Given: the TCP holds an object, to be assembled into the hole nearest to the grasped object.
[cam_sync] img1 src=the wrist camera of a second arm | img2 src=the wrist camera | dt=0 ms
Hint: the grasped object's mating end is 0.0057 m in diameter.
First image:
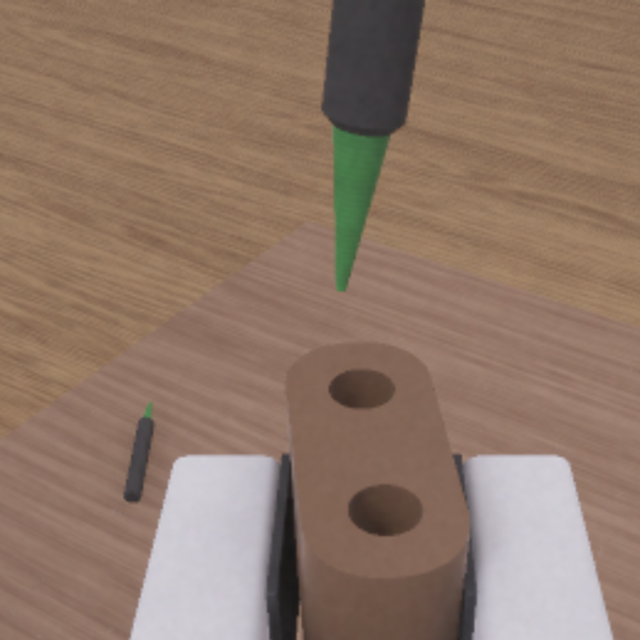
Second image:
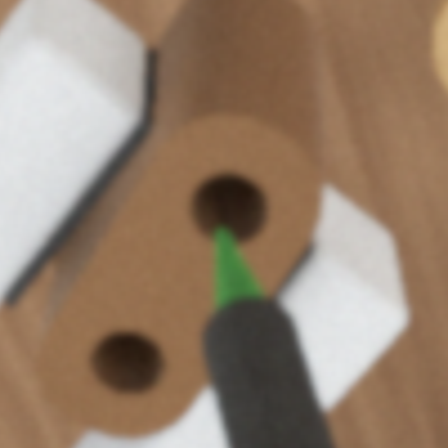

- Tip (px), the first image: (340, 289)
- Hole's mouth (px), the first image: (361, 388)
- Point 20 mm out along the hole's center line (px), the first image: (362, 219)
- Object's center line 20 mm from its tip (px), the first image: (367, 87)
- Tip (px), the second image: (221, 235)
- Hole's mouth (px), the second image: (229, 209)
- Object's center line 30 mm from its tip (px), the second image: (274, 424)
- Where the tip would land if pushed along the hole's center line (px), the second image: (225, 177)
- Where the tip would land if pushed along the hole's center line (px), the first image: (341, 376)

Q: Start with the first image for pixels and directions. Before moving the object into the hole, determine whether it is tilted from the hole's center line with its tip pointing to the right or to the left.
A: Left

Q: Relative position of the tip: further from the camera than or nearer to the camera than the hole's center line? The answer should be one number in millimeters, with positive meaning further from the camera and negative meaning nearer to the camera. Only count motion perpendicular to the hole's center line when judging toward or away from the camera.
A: 2.3

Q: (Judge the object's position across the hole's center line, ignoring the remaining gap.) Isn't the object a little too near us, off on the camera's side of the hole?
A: No

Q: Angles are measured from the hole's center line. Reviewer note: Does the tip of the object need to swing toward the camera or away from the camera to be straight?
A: The tip needs to swing 6° away from the camera.

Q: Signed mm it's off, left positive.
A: 2.2 mm

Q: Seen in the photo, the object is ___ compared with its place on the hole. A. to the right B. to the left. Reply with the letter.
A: B

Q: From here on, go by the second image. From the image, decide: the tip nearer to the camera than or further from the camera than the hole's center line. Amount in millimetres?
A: Nearer, 3.2 mm
